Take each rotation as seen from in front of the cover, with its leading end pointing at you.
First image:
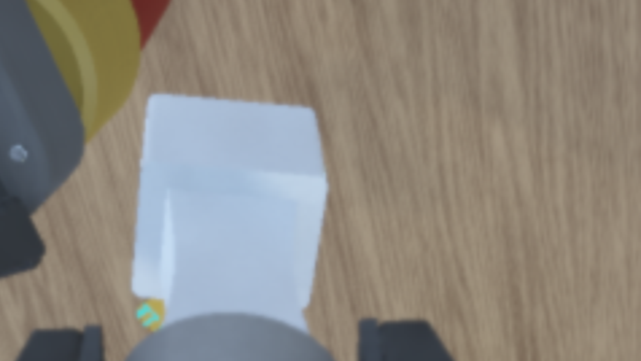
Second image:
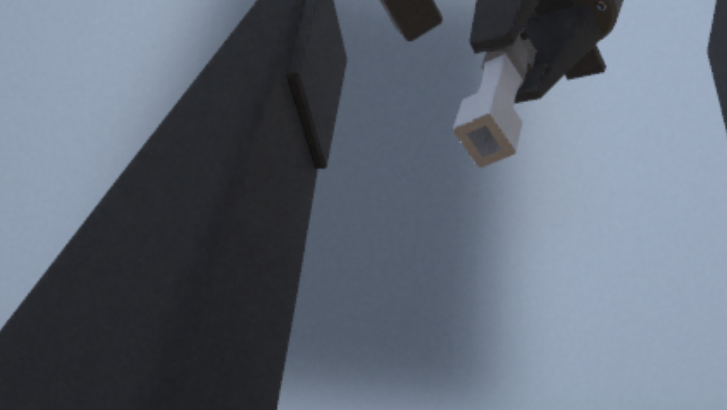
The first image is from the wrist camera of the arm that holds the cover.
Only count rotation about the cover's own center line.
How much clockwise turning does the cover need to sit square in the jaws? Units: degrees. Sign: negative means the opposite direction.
+7
